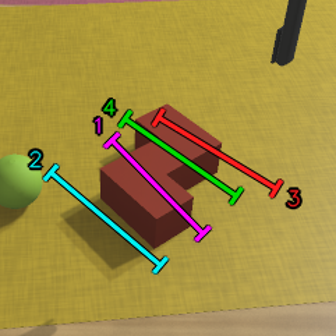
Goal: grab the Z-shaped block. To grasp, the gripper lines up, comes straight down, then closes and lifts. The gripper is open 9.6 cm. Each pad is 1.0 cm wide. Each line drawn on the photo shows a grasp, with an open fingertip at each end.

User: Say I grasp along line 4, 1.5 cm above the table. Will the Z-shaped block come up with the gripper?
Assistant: Yes.
